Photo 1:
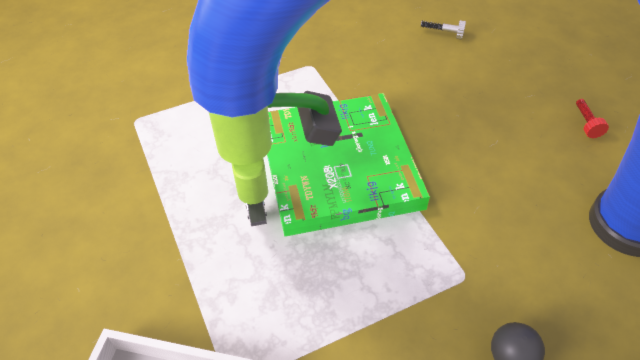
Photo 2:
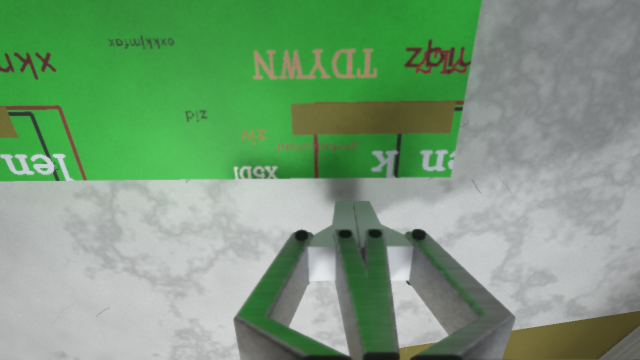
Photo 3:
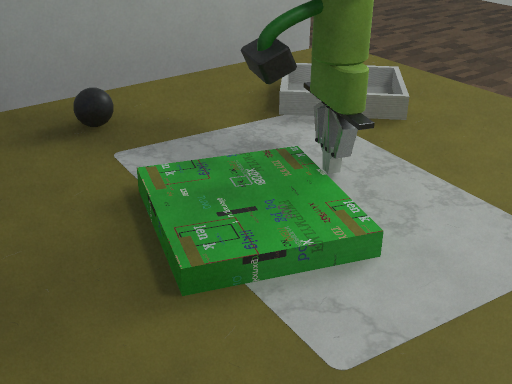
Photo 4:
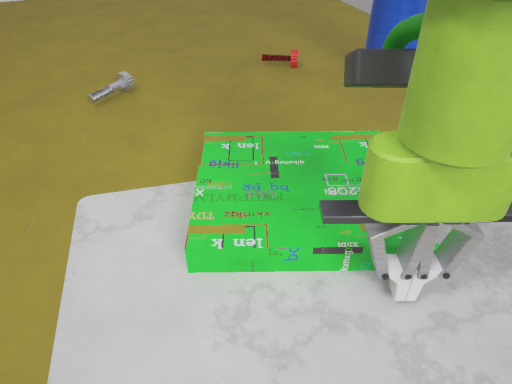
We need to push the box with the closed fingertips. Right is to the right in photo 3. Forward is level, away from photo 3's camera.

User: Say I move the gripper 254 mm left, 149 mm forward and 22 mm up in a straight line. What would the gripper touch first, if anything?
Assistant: The box
